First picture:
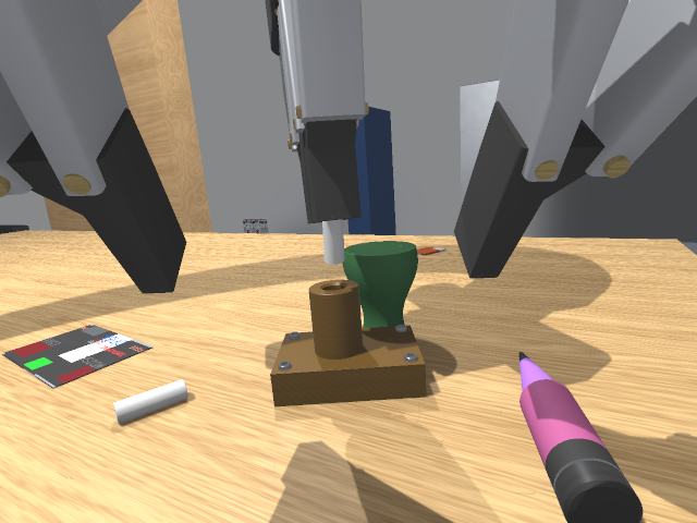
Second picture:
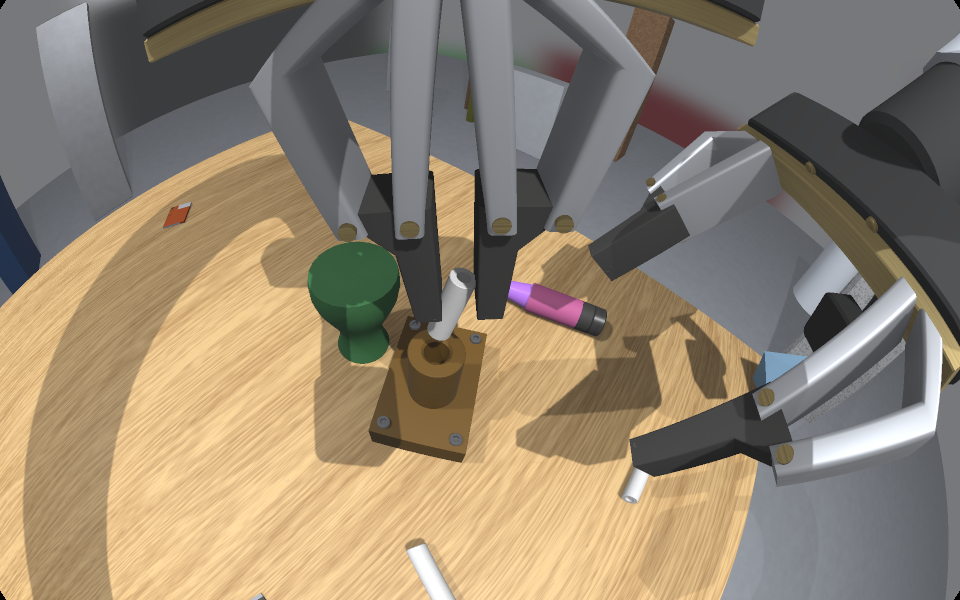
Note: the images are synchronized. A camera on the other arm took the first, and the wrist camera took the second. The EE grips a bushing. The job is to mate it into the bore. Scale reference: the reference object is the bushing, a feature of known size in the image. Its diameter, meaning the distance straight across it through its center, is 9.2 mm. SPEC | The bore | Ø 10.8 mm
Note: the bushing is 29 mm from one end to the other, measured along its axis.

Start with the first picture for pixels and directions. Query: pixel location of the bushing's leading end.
x=334, y=260
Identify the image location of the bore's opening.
x=333, y=286
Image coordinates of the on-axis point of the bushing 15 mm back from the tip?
x=333, y=229
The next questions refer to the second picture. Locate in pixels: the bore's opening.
x=436, y=351
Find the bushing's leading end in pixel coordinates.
x=439, y=330
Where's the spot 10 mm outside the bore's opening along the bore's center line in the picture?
x=438, y=336
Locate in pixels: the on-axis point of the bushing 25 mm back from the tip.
x=460, y=285
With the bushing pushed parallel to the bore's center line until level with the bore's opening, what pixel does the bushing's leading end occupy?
x=437, y=348
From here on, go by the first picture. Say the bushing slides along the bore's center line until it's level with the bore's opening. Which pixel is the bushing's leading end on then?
x=336, y=286
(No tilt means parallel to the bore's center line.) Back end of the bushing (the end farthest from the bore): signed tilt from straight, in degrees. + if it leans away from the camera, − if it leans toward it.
-11°
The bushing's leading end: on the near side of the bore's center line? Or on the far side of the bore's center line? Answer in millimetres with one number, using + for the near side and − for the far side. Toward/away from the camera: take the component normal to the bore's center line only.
0
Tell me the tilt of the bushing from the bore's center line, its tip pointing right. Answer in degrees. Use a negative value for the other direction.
-2
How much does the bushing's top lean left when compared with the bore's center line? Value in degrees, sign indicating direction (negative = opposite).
-2
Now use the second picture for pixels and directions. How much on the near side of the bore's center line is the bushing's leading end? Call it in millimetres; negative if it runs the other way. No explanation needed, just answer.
-1
